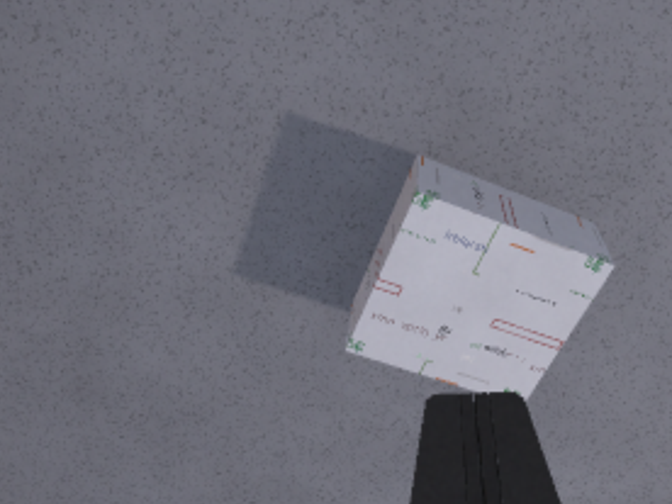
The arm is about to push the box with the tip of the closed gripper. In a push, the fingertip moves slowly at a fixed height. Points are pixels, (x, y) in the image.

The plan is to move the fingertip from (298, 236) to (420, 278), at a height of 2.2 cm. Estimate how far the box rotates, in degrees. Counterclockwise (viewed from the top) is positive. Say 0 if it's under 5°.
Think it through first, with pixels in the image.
In the image, it goes mostly right.
The center of mass is at (472, 285). Projected to the push's height, it's at (473, 296).
The push's line passes through the center of mass.
Pushing right, through the center of mass, slides it with almost no turn.
Answer: 0
